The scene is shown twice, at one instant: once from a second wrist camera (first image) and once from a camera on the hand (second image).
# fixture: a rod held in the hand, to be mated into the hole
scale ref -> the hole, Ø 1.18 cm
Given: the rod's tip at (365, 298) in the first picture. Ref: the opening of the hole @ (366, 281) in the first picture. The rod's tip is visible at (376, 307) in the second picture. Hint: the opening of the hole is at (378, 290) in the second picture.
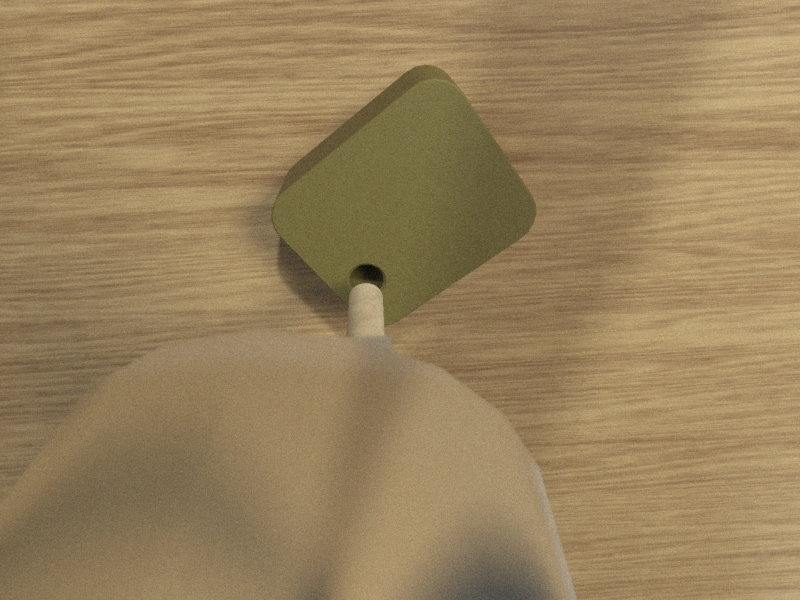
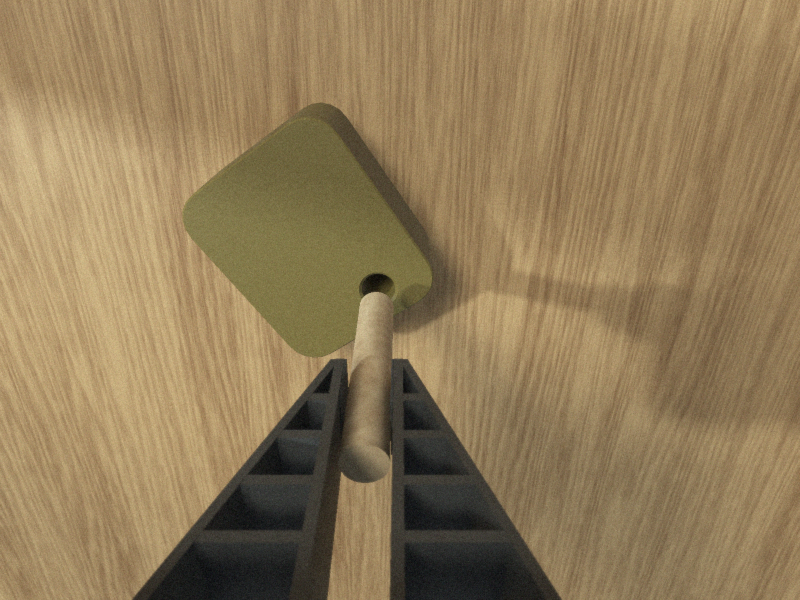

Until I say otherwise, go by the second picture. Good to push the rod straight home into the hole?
Yes. It's lined up and straight, so slide it straight in.
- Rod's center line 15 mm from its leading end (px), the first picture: (365, 322)
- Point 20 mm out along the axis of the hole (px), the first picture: (366, 311)
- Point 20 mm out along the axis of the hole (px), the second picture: (376, 318)
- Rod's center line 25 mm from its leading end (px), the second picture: (373, 347)
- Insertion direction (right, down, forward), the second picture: [0.00, -0.47, 0.88]
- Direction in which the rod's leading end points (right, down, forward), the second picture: [0.00, -0.46, 0.89]
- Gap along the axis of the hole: 12.1 mm
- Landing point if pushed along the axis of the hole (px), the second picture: (377, 290)
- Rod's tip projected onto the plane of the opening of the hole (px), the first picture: (366, 280)

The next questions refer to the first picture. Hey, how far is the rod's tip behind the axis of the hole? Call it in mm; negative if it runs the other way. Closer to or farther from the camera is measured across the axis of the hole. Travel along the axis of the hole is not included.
-0.2

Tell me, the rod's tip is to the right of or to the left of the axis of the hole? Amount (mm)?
0.2 mm left
